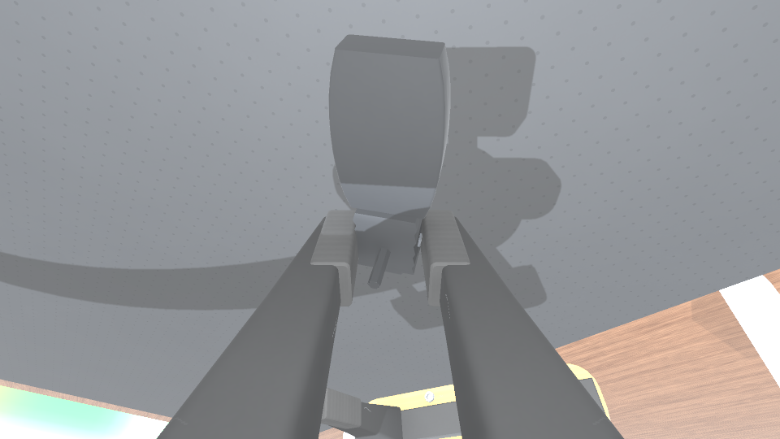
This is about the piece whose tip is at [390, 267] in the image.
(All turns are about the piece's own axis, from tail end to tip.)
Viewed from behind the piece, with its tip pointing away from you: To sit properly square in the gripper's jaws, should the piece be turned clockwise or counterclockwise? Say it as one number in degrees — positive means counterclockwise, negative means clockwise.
+13

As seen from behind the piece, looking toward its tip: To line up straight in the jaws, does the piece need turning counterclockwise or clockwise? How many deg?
counterclockwise, 13°
